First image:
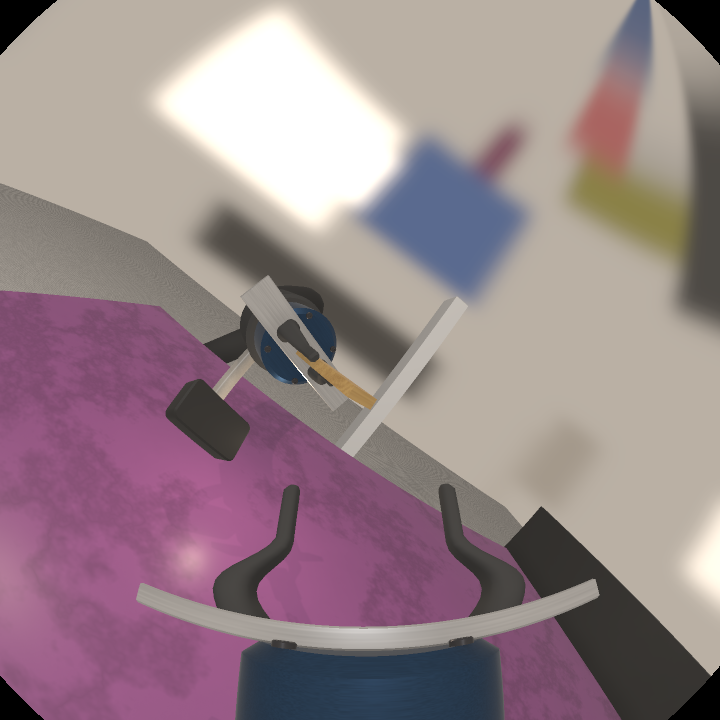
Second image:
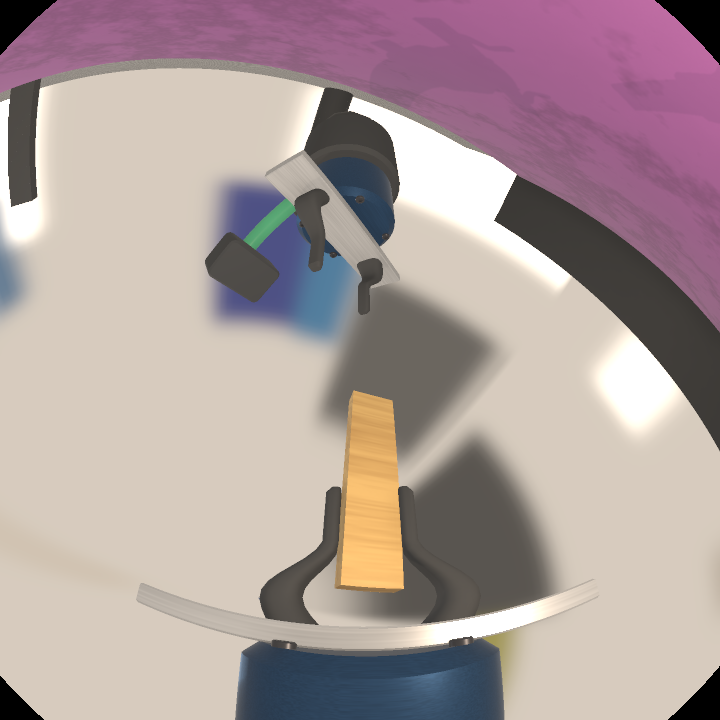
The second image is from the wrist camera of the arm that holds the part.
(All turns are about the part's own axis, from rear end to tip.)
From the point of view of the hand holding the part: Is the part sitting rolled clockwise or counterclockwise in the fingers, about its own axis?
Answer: Clockwise

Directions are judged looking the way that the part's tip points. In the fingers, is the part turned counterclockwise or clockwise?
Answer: Clockwise

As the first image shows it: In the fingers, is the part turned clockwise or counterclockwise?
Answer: Counterclockwise
